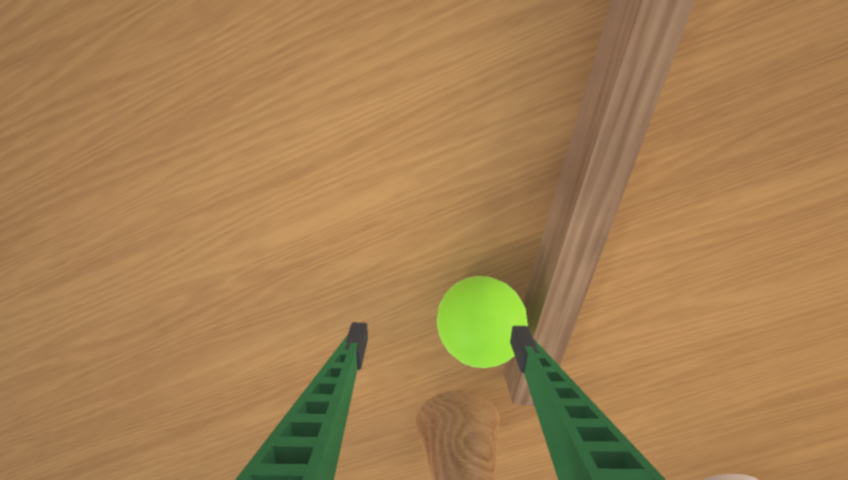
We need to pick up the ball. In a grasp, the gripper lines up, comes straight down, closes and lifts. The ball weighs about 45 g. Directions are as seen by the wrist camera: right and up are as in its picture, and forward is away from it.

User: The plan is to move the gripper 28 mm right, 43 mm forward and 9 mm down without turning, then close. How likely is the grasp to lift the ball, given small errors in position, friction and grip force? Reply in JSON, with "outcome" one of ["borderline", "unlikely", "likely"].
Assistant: {"outcome": "likely"}
